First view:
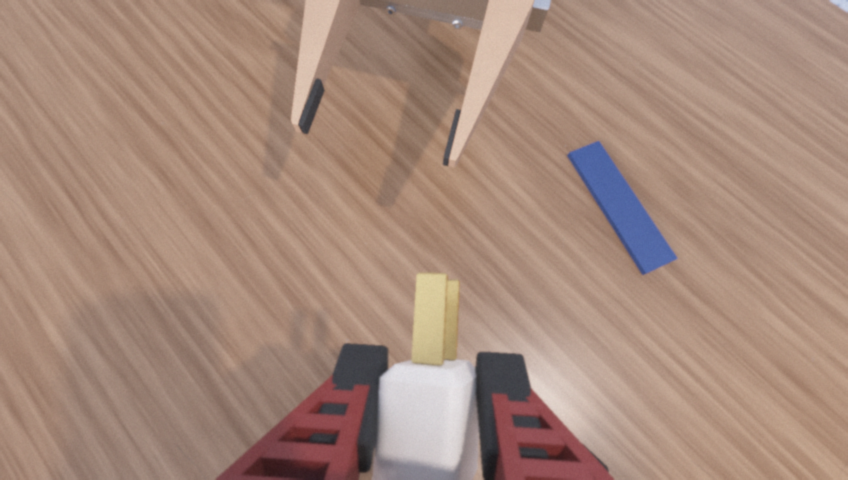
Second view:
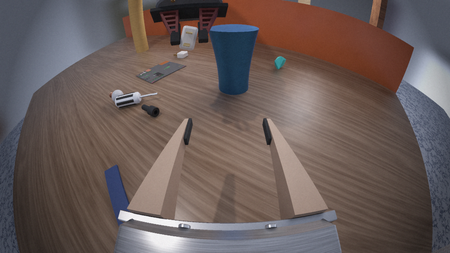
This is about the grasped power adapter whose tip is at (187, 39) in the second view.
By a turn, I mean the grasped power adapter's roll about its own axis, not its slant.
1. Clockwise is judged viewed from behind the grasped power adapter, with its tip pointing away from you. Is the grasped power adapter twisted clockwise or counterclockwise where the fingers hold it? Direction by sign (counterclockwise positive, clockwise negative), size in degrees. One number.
15
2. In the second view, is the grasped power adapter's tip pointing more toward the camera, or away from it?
toward
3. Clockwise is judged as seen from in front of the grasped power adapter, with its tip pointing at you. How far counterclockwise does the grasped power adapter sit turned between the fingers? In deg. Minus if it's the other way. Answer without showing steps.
-15
